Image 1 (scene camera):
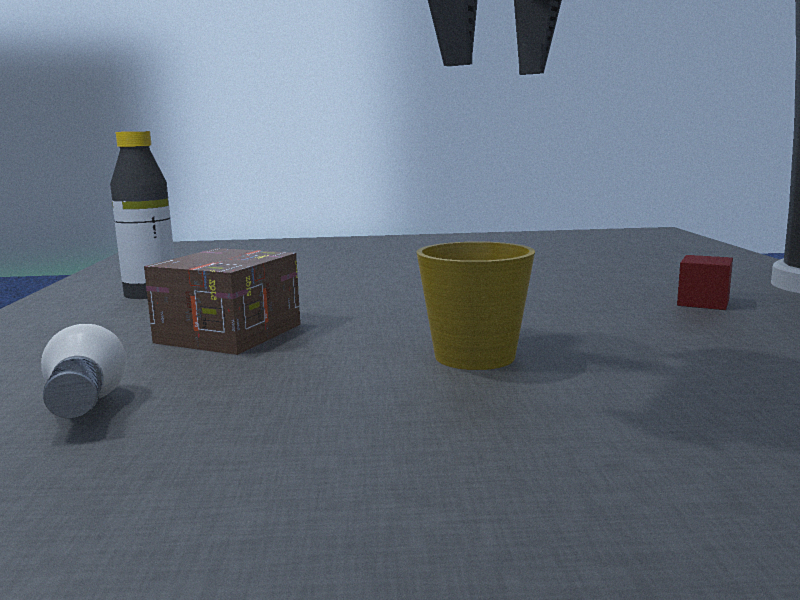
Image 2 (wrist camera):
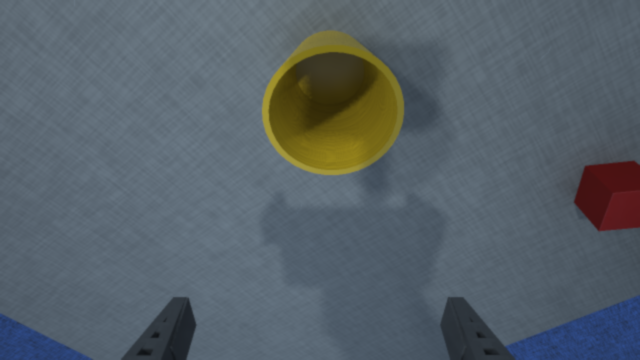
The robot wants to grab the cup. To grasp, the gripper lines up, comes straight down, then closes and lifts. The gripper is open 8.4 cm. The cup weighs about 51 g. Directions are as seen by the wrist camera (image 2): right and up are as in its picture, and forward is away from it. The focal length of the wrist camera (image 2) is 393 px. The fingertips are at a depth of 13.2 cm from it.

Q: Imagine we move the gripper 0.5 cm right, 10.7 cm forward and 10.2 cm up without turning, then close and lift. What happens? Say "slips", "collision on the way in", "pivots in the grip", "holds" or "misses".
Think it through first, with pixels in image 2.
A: Open fingertips: (258, 83) and (397, 83)
Their height above the table: 3.4 cm
Way in: clear.
The fingers overlap it by 3.7 cm from their tips.
Width at the pads: 7.2 cm
Once gripped, the pads press on it head-on.
Weight: about 51 g
Center of mass: (331, 89), 0.4 cm horizontally from the middle of where it's gripped
The pads can hold that.
Answer: holds

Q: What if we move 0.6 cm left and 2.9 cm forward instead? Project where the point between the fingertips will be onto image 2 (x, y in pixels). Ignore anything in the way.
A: (304, 287)

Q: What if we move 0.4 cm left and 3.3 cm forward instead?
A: (310, 283)

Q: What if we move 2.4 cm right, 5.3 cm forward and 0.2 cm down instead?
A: (370, 278)

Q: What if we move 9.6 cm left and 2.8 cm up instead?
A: (33, 226)

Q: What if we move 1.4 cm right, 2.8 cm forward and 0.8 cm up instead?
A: (352, 268)

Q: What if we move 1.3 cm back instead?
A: (318, 326)

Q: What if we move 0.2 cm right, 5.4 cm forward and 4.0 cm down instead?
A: (323, 357)
